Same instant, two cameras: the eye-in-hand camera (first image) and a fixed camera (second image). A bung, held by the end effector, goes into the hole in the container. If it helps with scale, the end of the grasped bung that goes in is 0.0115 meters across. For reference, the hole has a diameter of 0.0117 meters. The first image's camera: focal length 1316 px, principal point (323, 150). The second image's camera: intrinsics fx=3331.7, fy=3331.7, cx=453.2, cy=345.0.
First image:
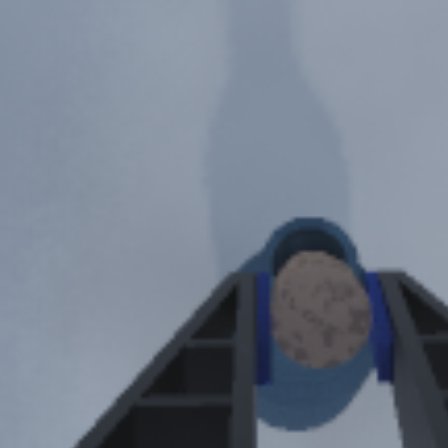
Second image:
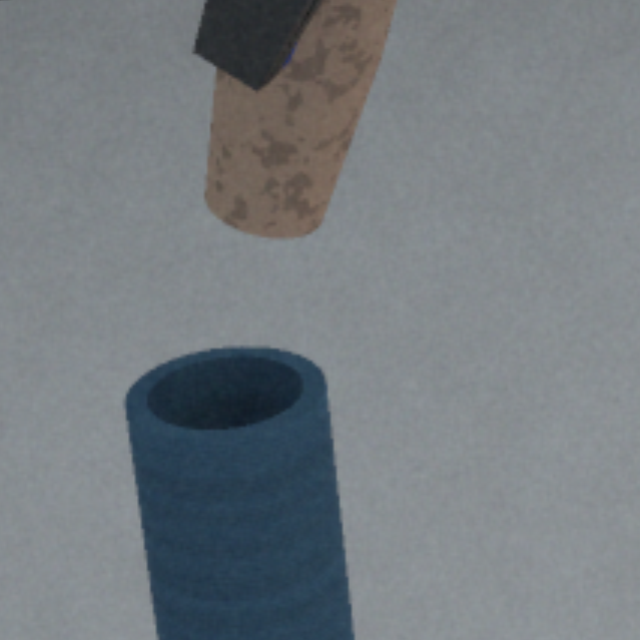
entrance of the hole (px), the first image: (309, 265)
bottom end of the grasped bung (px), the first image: (311, 281)
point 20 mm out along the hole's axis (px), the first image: (313, 239)
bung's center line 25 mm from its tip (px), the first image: (319, 312)
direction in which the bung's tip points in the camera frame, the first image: [-0.05, -0.05, 1.00]
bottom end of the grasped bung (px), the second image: (264, 205)
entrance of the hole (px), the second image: (225, 392)
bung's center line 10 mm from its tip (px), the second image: (290, 85)
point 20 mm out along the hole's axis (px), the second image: (194, 145)
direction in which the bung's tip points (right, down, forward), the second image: [-0.22, 0.82, 0.53]
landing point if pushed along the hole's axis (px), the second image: (286, 400)
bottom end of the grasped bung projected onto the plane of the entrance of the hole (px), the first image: (309, 298)
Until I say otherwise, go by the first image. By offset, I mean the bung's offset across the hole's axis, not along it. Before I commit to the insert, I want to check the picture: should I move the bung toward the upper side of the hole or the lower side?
Move it toward the upper side in the picture.
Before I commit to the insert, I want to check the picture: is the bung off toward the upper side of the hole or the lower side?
It's off toward the lower side in the picture.
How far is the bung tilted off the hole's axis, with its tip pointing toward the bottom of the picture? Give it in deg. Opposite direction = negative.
-18
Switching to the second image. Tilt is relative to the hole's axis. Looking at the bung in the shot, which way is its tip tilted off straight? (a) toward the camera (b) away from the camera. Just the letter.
b
